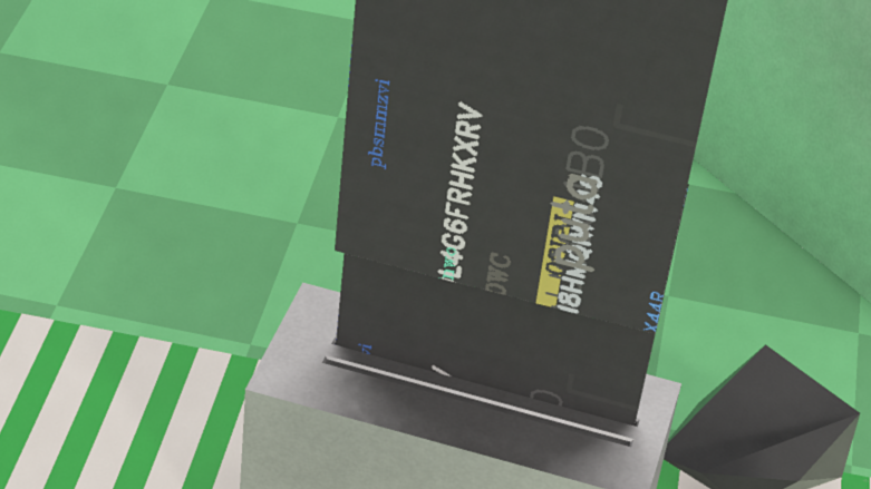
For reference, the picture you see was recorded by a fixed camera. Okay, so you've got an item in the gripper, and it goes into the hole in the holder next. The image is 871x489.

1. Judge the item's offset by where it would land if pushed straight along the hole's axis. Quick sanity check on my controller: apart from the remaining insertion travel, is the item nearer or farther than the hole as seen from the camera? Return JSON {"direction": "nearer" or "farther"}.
{"direction": "nearer"}
